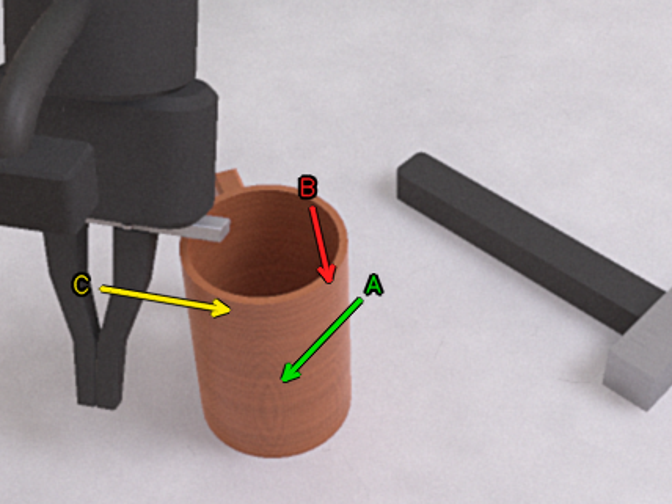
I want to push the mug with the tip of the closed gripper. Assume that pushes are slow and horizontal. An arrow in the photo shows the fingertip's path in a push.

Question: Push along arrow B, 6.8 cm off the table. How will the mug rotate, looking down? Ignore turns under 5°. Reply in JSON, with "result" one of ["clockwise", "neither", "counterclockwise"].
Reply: {"result": "clockwise"}
